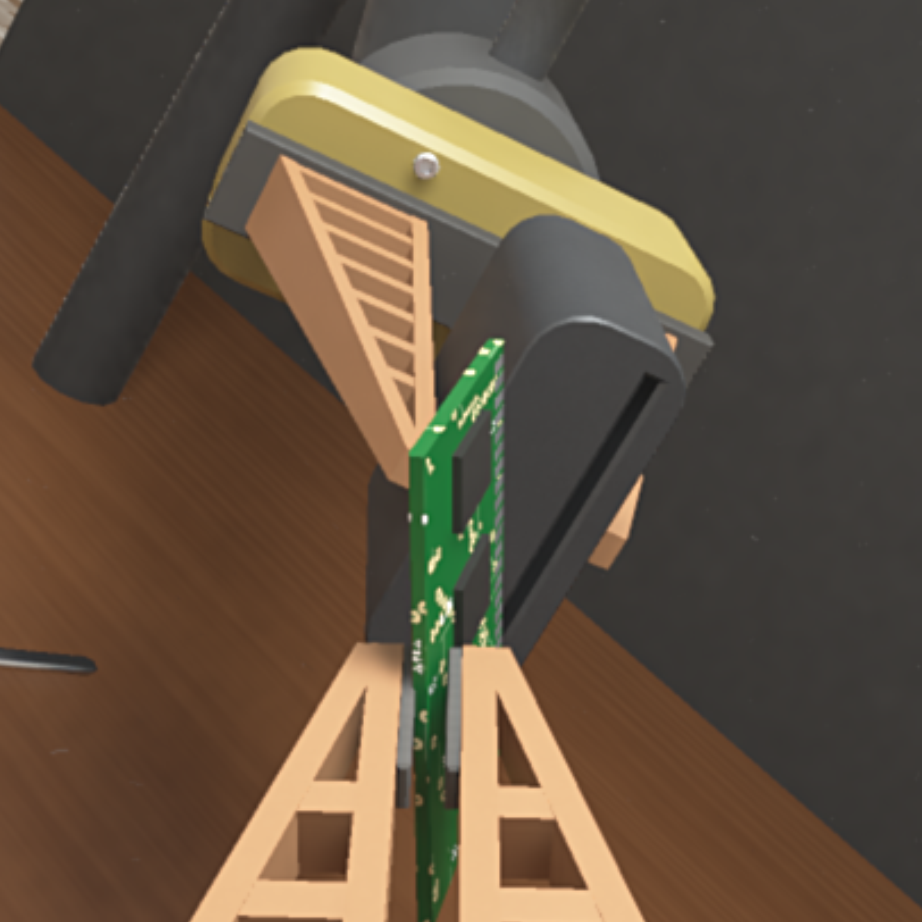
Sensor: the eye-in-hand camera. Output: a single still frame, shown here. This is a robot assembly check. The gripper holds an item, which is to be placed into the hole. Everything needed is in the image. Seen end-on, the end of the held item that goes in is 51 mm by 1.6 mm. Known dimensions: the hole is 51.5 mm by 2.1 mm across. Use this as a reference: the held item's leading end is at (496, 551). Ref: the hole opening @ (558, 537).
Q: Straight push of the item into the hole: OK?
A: No. Tilt the item's back end 17° to the right and 7° away from the viewer, pivoting on its leading end. Roll it 28° clockwise, as seen from its back end. Move the item 8 mm to the right and 16 mm away from the viewer. Then slide it straight in.

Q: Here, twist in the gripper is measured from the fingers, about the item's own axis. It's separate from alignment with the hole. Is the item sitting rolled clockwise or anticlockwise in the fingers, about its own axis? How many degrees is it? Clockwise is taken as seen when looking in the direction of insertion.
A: Anticlockwise, 3°

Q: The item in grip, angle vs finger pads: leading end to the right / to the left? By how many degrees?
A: Right, 14°

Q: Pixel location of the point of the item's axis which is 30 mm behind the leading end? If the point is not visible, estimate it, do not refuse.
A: (421, 704)

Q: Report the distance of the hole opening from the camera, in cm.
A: 18.8 cm

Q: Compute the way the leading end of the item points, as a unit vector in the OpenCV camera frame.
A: [0.24, -0.29, 0.93]

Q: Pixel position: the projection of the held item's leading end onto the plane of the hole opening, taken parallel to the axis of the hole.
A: (481, 444)
